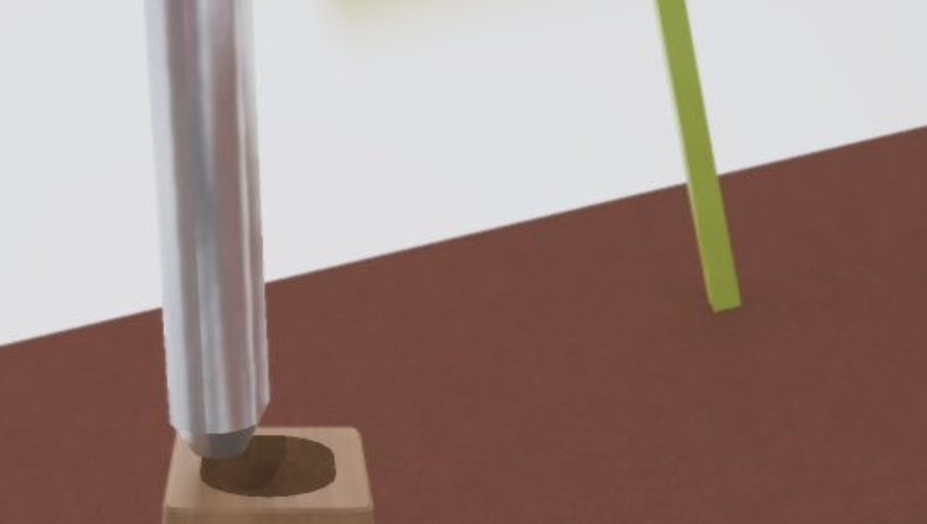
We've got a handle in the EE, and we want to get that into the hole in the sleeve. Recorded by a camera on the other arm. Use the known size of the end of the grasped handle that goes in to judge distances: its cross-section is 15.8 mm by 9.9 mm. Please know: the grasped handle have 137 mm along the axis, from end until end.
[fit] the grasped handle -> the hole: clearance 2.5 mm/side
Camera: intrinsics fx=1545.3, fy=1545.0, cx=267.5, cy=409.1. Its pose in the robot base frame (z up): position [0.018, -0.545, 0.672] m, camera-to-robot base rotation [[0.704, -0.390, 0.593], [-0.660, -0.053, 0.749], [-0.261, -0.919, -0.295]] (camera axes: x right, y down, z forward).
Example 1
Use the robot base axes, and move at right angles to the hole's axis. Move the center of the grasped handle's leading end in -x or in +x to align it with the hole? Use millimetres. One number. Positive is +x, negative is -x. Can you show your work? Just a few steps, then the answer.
Move right ≈ 5.0 mm, along [0.71, -0.65, -0.26]
Move away from the camera ≈ -2.2 mm, along [0.67, 0.74, -0.01]
x: 5.0 × 0.71 + -2.2 × 0.67 = 2.1 mm
=> 2.1
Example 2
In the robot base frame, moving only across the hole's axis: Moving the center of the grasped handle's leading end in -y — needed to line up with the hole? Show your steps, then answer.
Move right ≈ 5.0 mm, along [0.71, -0.65, -0.26]
Move away from the camera ≈ -2.2 mm, along [0.67, 0.74, -0.01]
y: 5.0 × -0.65 + -2.2 × 0.74 = -4.9 mm
=> yes
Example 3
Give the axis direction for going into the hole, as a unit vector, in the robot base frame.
[-0.20, 0.17, -0.97]
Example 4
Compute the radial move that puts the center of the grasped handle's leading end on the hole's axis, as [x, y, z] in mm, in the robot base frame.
[2.1, -4.9, -1.3]
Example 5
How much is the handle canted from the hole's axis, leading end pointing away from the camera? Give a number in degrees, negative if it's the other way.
2
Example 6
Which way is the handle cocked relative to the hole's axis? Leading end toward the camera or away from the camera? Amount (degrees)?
2 deg away
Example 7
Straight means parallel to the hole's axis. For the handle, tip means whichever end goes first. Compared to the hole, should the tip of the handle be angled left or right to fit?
Left.
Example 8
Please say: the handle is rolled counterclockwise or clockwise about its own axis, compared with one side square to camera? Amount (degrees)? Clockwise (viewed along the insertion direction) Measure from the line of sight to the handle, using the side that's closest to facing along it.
12 deg clockwise
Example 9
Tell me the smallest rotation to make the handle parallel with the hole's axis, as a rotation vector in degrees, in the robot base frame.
[0, 3, 0]
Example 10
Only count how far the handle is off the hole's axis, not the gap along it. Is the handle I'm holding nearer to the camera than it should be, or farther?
It's farther than it should be.
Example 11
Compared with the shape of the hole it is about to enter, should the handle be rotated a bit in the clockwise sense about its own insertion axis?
No
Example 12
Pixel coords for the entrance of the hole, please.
[268, 464]
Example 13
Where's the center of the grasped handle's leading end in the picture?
[222, 443]
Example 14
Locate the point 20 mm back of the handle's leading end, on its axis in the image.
[213, 267]
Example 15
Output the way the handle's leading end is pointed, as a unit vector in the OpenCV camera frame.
[0.04, 0.94, 0.33]
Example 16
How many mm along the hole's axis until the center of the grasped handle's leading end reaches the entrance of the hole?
1.7 mm
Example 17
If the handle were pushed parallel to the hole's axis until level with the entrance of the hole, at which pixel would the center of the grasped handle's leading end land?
[222, 458]
